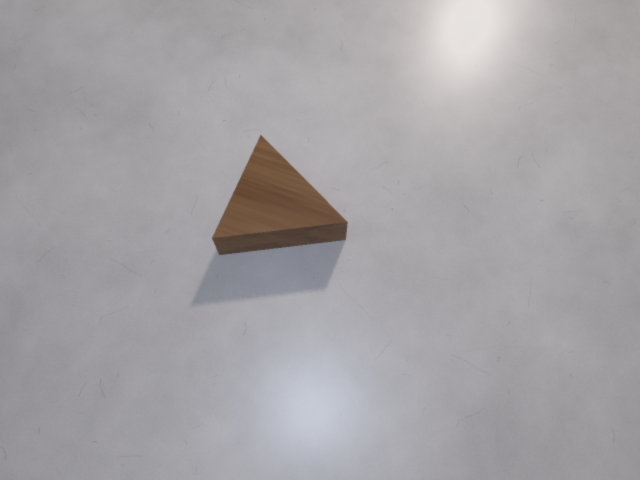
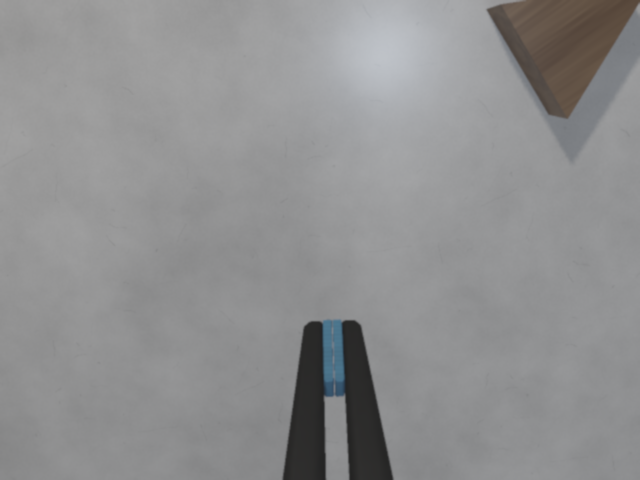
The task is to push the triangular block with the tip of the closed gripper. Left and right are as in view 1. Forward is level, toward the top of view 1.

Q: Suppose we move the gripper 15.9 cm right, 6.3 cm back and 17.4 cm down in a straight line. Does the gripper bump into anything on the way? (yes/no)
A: yes
